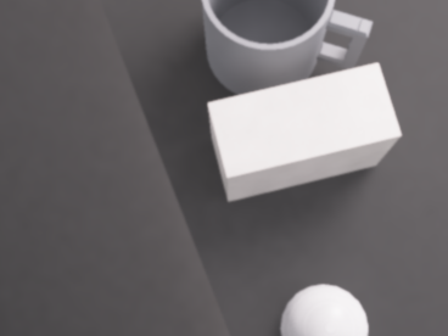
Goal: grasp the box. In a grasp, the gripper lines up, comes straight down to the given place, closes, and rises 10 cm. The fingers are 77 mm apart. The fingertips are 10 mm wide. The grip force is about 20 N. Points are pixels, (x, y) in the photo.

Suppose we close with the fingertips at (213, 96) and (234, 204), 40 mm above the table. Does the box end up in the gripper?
Yes
